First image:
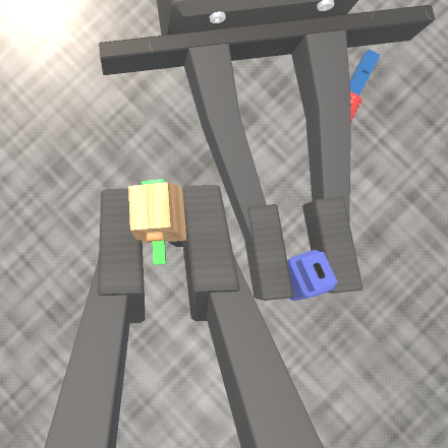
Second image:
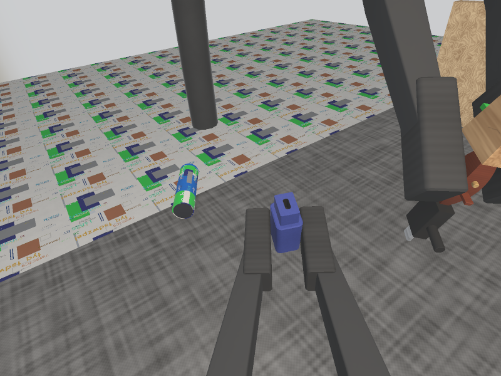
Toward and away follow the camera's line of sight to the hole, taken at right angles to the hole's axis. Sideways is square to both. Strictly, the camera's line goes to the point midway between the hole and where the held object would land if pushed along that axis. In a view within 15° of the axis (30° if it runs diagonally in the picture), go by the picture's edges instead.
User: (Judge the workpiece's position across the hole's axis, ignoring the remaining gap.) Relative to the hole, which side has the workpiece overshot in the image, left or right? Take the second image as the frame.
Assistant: Right
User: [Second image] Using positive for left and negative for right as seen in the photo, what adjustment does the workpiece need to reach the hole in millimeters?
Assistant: +38.4 mm
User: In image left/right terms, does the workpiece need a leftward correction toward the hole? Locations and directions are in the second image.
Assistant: Yes
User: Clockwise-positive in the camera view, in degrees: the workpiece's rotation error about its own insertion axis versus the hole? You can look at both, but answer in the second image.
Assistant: 16.6°
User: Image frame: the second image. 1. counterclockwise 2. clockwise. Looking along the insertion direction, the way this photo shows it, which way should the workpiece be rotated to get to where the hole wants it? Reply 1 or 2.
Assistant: 1
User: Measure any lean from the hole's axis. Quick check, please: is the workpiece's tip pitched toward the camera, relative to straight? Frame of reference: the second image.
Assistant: Yes
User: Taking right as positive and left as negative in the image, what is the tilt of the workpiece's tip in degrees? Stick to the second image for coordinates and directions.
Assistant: -10.2°
